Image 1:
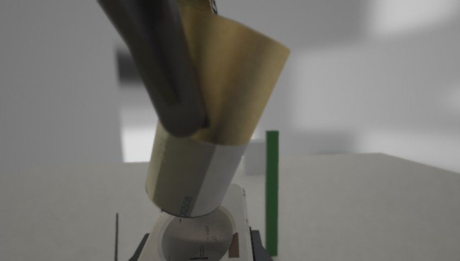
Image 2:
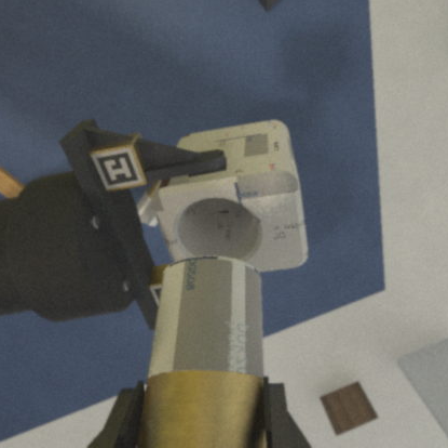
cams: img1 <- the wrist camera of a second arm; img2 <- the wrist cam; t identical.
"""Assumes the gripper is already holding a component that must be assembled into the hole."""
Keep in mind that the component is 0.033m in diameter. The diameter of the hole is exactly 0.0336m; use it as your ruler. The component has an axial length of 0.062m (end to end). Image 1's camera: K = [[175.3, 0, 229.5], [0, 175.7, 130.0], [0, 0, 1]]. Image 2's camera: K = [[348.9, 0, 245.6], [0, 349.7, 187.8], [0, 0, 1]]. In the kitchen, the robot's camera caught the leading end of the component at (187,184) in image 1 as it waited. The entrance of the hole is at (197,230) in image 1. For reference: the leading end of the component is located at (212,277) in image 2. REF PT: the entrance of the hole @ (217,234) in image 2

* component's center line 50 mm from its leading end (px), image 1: (225,68)
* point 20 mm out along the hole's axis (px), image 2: (212,269)
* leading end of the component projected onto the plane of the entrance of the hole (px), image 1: (194,228)
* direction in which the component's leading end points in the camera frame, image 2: [0.00, -0.79, 0.62]
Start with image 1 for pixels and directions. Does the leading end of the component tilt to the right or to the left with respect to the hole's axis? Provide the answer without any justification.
left
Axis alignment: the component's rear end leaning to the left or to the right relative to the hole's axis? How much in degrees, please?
right, 20°
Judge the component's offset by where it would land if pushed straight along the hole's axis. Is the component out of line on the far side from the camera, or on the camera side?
On the far side from the camera, 2 mm.
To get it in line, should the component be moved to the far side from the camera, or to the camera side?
To the camera side, 2 mm.
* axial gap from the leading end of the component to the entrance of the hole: 26 mm
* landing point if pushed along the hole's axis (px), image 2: (219,230)
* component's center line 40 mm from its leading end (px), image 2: (204,417)
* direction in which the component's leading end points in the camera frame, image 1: [-0.34, 0.85, 0.40]
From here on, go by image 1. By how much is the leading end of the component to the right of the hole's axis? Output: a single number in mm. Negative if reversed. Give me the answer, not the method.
-1
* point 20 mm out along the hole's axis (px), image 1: (193,197)
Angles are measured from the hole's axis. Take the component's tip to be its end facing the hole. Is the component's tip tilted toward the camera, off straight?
No.
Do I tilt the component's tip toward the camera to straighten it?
Yes.
